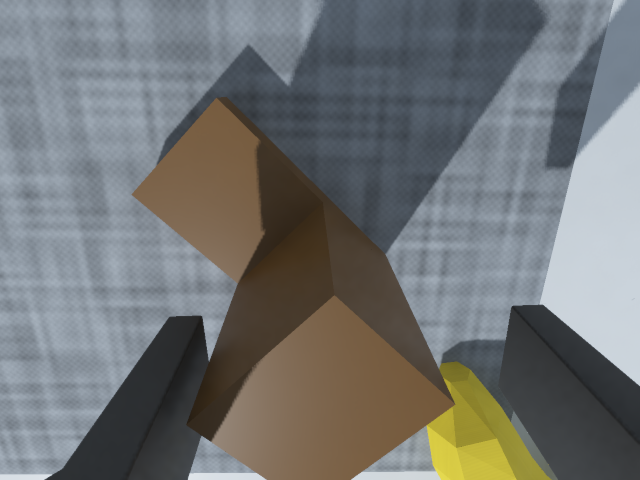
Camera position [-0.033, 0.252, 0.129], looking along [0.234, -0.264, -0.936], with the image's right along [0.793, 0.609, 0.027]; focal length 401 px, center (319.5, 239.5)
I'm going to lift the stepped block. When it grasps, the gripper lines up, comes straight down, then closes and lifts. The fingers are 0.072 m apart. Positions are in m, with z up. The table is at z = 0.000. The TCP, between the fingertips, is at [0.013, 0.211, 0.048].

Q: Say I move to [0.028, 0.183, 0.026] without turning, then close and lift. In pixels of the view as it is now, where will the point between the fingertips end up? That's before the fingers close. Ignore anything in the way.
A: [330, 393]

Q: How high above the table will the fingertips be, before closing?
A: 0.026 m

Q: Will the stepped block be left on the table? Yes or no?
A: Yes

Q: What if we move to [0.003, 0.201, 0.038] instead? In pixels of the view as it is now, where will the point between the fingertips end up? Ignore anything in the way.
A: [299, 339]

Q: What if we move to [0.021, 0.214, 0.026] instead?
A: [378, 315]

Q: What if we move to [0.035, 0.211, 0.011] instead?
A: [396, 319]

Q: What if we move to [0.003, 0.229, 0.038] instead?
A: [367, 261]
